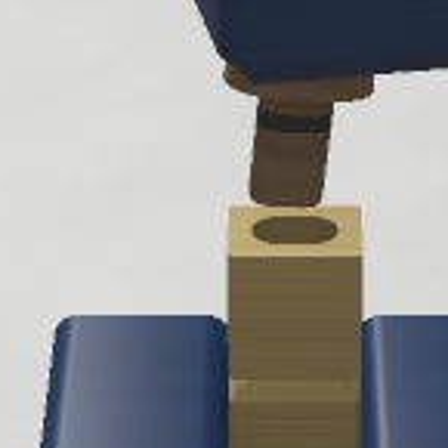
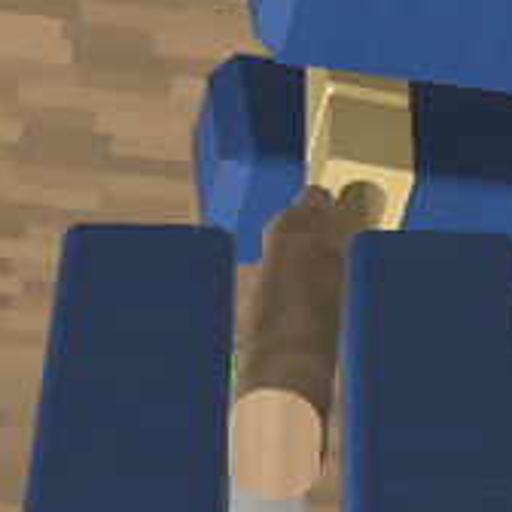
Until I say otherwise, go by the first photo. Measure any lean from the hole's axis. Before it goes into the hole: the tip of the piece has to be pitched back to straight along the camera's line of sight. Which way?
Away from the lens
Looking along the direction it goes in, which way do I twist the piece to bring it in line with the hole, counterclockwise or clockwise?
Twist it 11.4° clockwise.
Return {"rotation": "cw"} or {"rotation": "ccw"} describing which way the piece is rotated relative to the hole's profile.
{"rotation": "ccw"}
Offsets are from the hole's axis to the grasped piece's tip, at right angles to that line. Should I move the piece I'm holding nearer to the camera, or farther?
I should move it nearer.
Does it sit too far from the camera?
Yes.
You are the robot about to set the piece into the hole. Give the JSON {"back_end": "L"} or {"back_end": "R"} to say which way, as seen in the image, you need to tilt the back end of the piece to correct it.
{"back_end": "L"}
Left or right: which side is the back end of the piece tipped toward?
Right
